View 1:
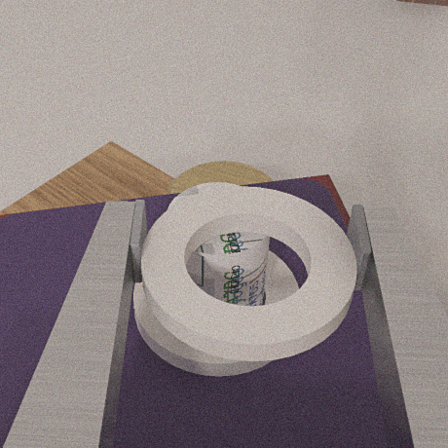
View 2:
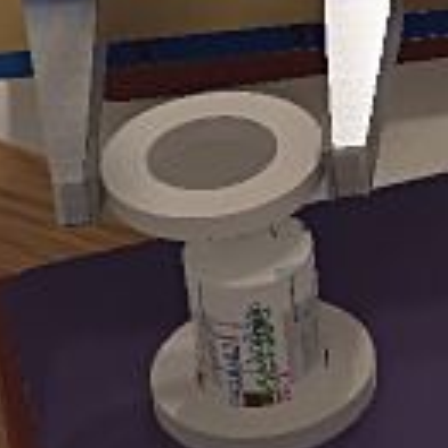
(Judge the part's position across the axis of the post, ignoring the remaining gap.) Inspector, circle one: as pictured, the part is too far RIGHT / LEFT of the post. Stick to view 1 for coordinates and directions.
Right
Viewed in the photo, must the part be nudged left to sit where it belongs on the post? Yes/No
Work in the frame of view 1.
Yes
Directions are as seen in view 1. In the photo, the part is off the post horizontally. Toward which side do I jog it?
The left side
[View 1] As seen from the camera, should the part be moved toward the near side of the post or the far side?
far
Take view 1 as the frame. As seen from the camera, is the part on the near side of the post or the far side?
near
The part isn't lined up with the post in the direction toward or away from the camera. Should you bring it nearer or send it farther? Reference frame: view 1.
Farther
